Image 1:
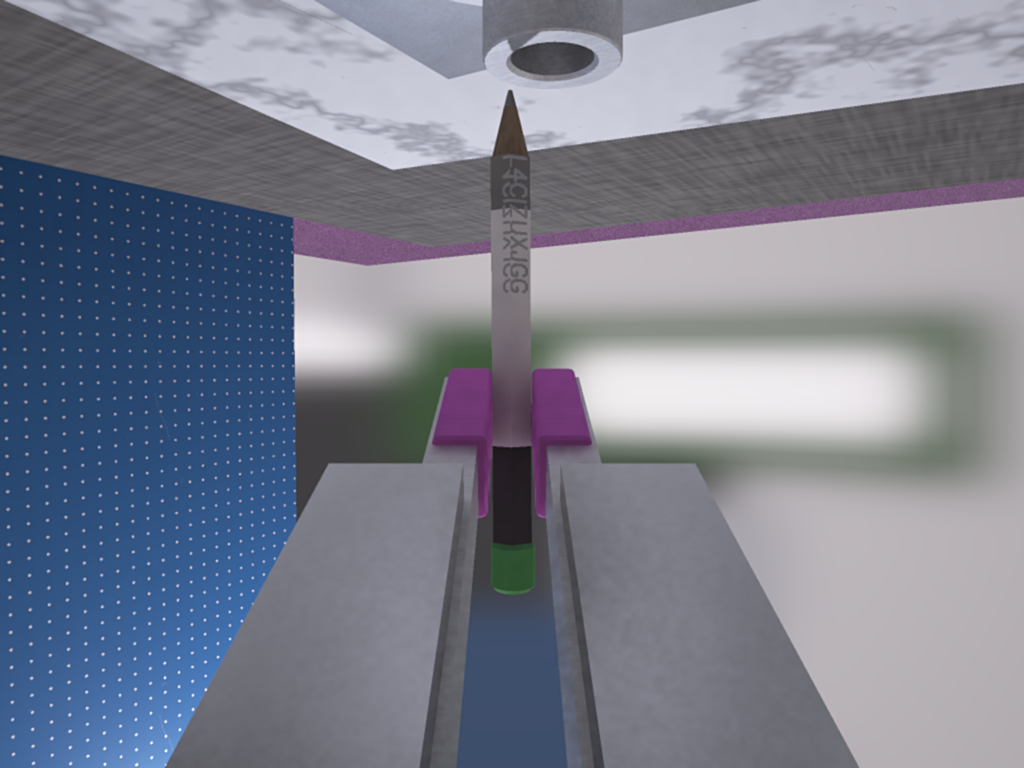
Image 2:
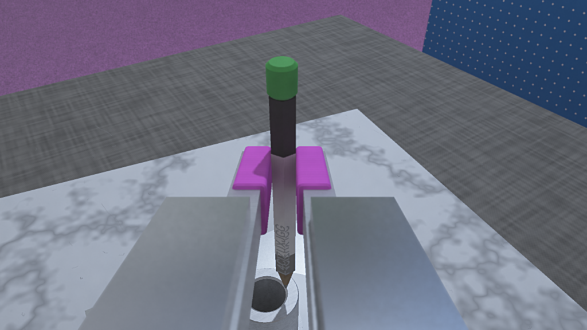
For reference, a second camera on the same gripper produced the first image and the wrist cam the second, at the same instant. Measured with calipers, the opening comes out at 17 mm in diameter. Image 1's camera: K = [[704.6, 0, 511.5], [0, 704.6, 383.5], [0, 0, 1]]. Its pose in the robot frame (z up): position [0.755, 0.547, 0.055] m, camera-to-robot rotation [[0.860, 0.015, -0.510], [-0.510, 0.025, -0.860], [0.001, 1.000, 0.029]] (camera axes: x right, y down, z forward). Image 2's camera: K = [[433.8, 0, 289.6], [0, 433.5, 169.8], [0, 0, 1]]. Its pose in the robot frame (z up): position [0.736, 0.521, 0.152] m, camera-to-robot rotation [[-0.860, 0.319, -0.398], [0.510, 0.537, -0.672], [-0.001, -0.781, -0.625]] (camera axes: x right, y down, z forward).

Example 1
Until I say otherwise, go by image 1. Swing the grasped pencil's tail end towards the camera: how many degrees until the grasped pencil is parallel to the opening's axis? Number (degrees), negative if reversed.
0

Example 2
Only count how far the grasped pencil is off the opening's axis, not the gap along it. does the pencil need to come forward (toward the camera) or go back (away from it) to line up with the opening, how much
back, 1.5 mm

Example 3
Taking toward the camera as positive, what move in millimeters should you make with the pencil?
-1.5 mm

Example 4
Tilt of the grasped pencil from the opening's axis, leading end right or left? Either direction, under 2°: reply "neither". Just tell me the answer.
neither

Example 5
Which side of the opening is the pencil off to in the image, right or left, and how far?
Left, 8.5 mm

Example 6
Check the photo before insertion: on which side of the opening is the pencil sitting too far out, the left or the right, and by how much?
The left, 8.5 mm
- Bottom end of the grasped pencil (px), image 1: (510, 90)
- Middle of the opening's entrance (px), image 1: (552, 62)
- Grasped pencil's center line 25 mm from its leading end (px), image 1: (510, 215)
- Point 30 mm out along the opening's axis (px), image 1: (552, 211)
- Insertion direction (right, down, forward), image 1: [0.00, -1.00, -0.03]
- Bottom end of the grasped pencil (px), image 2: (285, 287)
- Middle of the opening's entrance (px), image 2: (266, 293)
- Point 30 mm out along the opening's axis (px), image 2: (263, 247)
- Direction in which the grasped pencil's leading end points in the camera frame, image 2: [0.01, 0.78, 0.62]
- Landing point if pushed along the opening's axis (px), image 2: (286, 296)
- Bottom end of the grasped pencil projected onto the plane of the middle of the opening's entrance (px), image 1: (510, 60)

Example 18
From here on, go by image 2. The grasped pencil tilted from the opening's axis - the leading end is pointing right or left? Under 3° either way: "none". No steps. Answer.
none

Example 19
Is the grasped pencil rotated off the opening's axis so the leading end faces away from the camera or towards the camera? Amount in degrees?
0°
